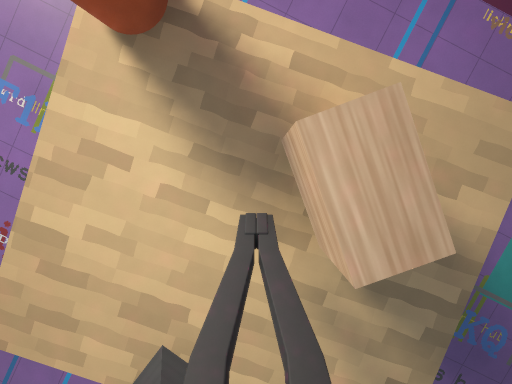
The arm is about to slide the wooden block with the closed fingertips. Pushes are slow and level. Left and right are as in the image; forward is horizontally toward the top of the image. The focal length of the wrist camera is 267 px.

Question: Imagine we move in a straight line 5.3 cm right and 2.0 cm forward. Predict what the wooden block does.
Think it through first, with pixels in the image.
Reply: The push goes from (256, 221) to (337, 190).
In the image, it goes mostly right.
The center of mass is at (350, 184).
The push's line passes through the center of mass.
Pushing right, through the center of mass, slides it with almost no turn.
Answer: It slides along with almost no turn.

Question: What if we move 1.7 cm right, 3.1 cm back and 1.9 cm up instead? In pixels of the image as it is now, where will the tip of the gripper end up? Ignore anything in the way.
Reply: (284, 278)

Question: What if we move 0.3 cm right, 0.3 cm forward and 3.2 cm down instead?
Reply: (260, 209)
